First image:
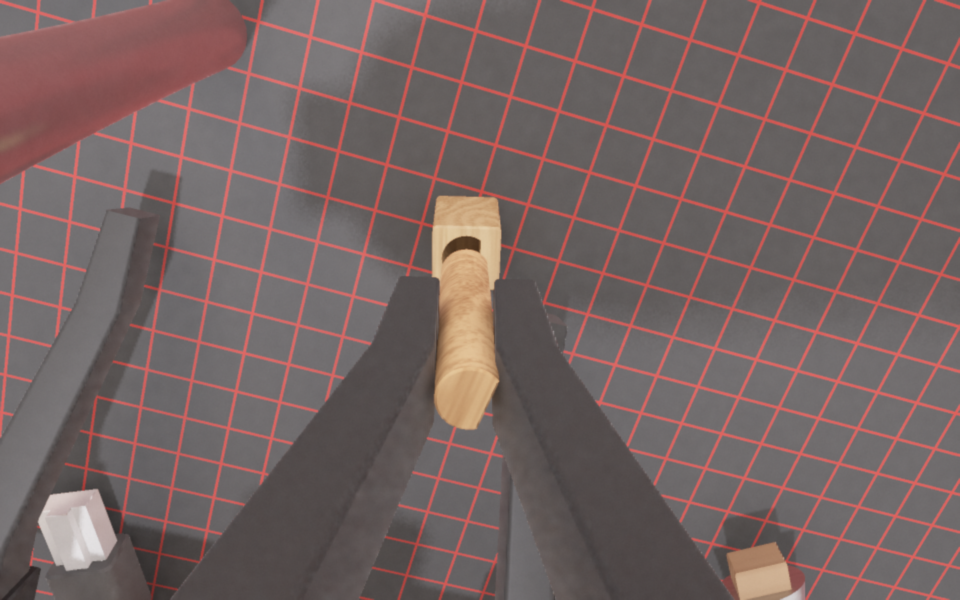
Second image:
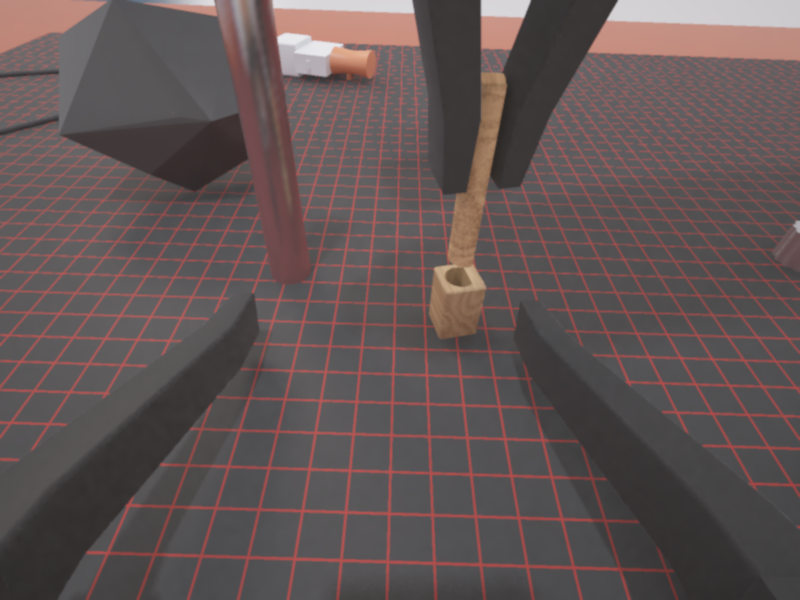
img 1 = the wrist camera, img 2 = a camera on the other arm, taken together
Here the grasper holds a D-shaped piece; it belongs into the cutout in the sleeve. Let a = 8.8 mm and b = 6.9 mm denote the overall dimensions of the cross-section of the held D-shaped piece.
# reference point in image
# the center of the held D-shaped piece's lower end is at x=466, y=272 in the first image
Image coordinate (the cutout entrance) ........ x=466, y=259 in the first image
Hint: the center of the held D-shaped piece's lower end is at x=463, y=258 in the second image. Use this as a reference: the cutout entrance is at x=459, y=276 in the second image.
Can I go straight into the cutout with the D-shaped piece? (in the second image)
Not yet. Twist the D-shaped piece 21° anticlockwise, as seen from its back end. Then slide it straight in.
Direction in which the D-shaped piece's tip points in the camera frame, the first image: [-0.02, -0.37, 0.93]
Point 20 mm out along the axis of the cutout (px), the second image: x=469, y=218
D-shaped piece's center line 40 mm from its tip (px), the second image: x=488, y=112
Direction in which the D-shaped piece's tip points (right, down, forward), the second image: [-0.03, 0.73, 0.68]
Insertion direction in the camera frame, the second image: [-0.03, 0.72, 0.70]
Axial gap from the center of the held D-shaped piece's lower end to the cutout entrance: 6.8 mm
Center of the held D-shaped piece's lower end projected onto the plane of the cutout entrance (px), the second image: x=460, y=277
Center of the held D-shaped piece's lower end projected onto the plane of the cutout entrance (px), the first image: x=466, y=259
